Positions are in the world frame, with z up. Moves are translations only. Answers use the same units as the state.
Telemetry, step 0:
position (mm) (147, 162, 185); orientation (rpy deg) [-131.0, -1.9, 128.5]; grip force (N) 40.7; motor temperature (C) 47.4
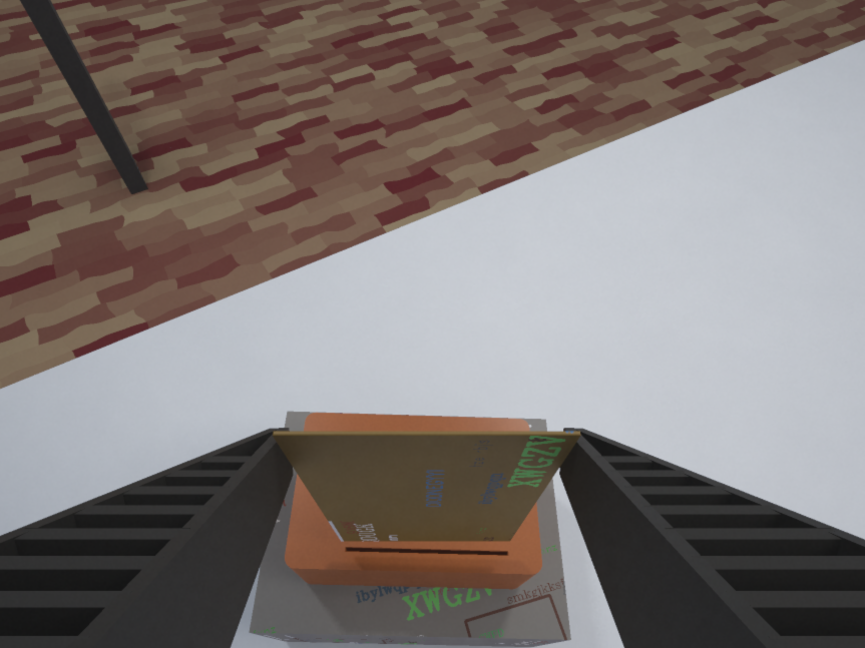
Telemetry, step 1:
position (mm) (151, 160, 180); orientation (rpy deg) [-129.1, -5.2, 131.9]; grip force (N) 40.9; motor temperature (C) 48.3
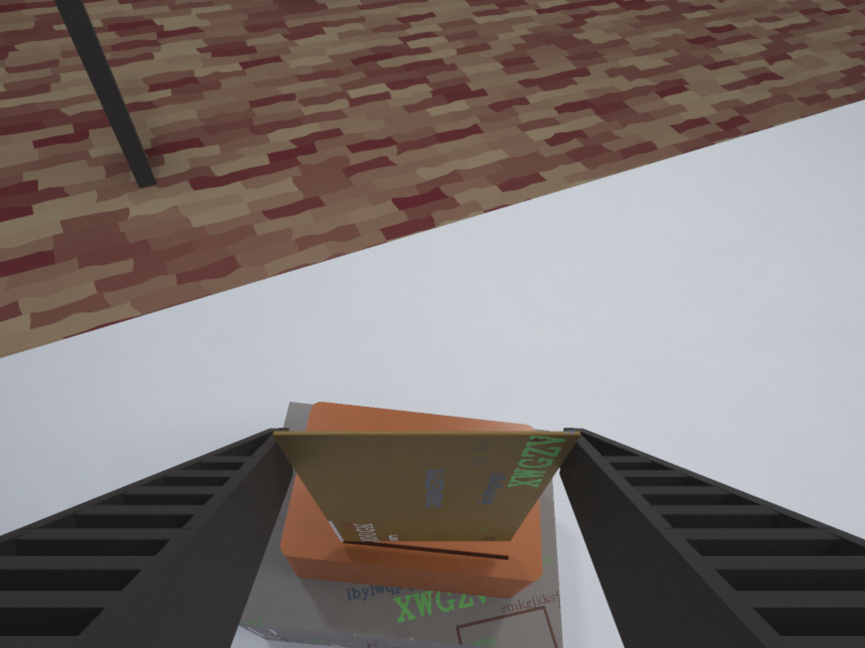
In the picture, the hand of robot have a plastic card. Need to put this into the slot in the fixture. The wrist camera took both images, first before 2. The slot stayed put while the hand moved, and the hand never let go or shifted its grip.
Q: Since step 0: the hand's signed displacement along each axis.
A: (4, -2, -5)
